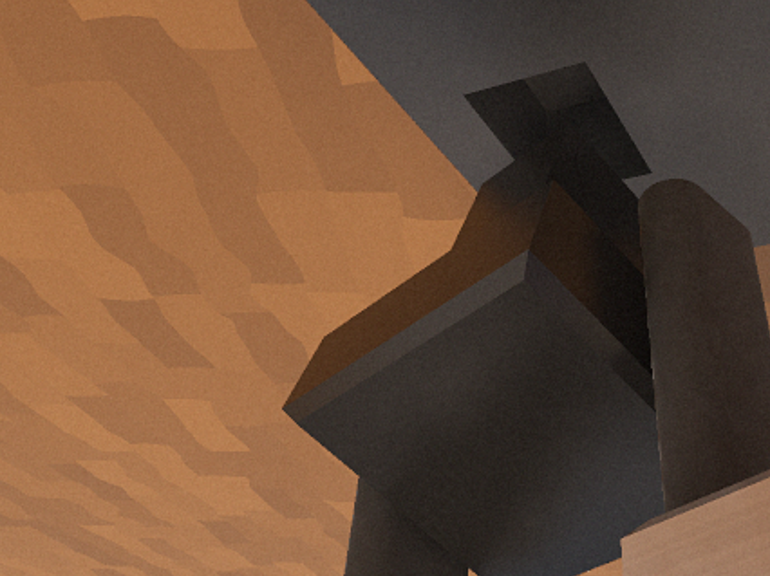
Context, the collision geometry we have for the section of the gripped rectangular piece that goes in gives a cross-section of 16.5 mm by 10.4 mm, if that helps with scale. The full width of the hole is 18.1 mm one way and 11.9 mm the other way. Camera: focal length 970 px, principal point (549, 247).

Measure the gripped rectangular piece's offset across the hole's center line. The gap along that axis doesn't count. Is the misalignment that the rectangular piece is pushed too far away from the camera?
No

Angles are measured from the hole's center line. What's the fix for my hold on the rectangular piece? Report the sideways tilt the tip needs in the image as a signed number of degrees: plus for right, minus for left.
-9°

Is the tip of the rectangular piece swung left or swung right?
It's swung right.

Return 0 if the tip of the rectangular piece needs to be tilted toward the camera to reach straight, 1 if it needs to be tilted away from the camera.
0

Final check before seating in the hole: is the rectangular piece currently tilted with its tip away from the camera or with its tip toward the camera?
It is tilted with its tip 25° away from the camera.

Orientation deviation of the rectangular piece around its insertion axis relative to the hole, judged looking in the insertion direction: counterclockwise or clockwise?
counterclockwise

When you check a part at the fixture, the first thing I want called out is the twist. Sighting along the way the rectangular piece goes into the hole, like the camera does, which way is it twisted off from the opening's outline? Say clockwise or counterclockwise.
counterclockwise

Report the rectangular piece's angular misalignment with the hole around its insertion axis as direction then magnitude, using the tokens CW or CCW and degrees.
CCW 21

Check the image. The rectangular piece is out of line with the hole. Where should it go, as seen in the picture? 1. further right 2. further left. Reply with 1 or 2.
2

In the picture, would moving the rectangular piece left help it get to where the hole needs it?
Yes
